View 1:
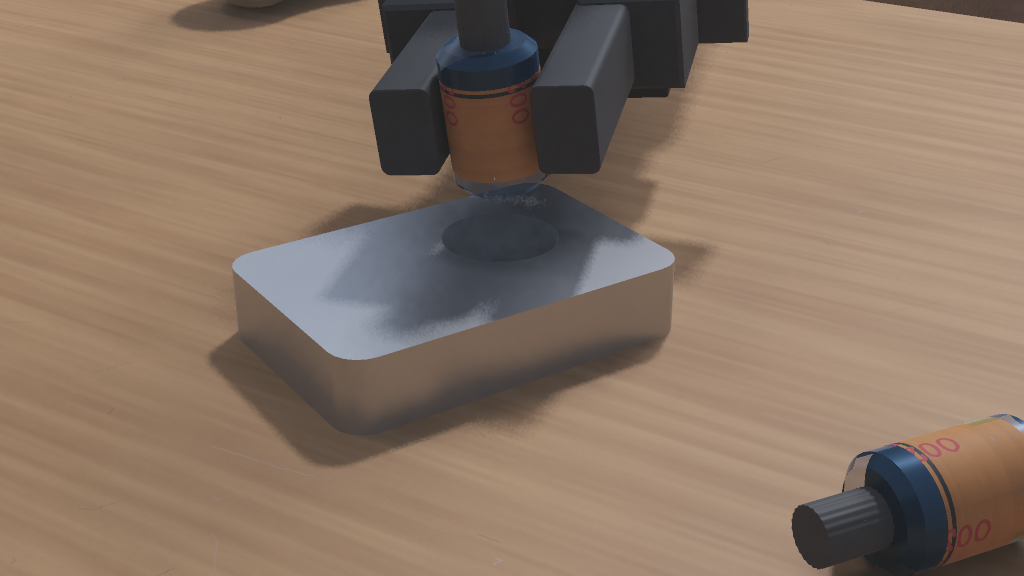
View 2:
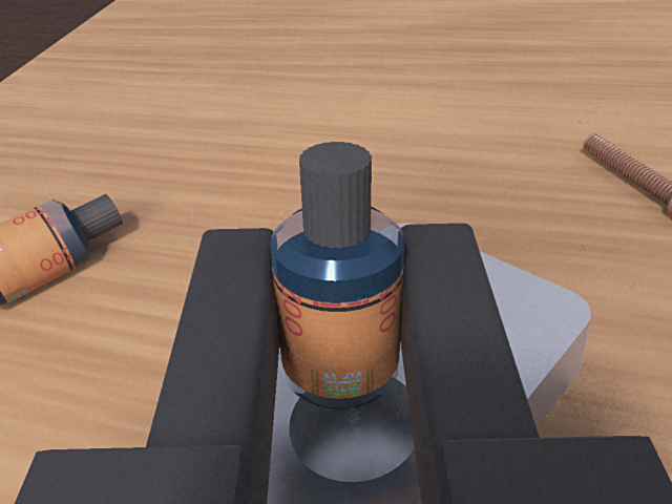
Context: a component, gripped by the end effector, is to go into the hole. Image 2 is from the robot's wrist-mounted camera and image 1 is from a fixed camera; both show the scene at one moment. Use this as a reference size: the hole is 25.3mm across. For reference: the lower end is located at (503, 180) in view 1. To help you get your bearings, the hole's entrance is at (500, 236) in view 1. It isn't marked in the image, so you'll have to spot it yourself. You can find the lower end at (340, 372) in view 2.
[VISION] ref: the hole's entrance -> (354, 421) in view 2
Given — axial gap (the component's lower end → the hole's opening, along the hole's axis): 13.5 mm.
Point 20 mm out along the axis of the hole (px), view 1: (499, 149)
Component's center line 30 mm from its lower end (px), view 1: (485, 46)
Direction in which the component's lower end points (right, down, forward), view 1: [0.12, 0.86, 0.50]
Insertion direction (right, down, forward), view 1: [0.00, 0.90, 0.44]
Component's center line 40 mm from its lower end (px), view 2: (335, 175)
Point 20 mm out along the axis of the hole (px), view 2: (343, 352)
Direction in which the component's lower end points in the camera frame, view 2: [0.02, 0.81, 0.58]
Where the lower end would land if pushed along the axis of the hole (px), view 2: (348, 417)
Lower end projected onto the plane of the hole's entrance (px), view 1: (504, 239)
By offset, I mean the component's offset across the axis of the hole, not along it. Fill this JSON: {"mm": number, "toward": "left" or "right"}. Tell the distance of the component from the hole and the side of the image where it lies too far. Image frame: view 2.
{"mm": 1.0, "toward": "left"}
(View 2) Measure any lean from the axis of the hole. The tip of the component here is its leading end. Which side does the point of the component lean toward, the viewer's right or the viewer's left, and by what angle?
The viewer's left, 6°
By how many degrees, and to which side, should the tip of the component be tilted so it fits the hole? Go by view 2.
6° to the right
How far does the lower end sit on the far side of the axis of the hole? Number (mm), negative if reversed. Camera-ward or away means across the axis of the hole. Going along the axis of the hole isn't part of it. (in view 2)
1.2
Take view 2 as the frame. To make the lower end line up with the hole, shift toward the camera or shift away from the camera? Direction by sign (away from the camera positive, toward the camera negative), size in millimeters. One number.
-1.2
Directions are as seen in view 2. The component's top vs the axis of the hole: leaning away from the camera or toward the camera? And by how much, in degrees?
Away, 4 degrees
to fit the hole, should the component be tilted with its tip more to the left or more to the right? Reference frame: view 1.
left
